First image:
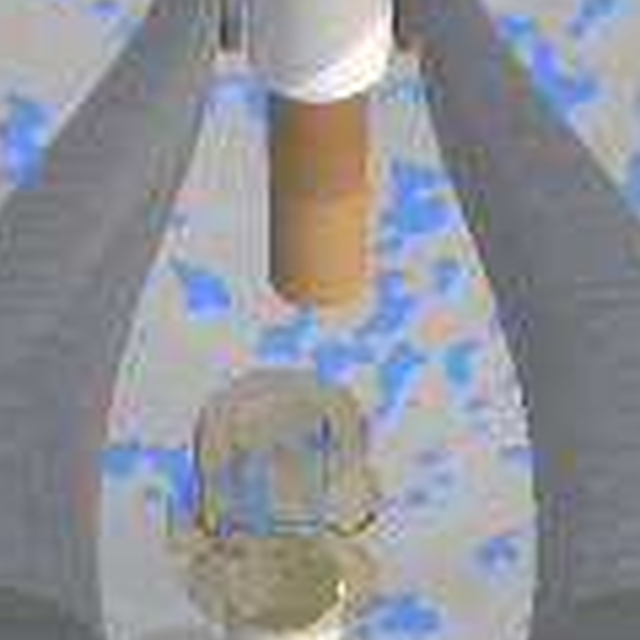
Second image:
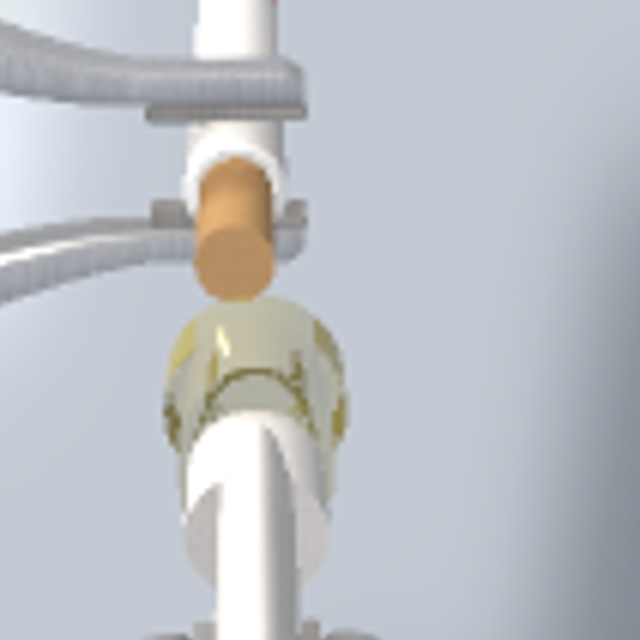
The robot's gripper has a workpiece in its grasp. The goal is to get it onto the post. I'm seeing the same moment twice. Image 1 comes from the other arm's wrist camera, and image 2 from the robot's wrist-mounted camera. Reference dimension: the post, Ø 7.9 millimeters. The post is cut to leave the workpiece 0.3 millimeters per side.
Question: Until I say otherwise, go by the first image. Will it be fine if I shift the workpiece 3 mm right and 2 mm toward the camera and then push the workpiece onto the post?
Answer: Yes. It's already straight, so go ahead.
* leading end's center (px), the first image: [281, 430]
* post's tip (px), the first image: [317, 275]
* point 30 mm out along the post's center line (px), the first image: [317, 525]
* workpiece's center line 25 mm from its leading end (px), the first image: [283, 618]
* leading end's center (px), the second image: [255, 375]
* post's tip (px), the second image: [235, 264]
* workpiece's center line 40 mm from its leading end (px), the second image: [257, 597]
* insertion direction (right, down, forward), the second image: [-0.01, -0.47, 0.88]
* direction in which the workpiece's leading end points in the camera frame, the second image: [-0.01, -0.47, 0.88]
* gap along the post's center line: 20 mm
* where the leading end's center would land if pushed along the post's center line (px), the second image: [254, 295]
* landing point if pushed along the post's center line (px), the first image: [279, 259]
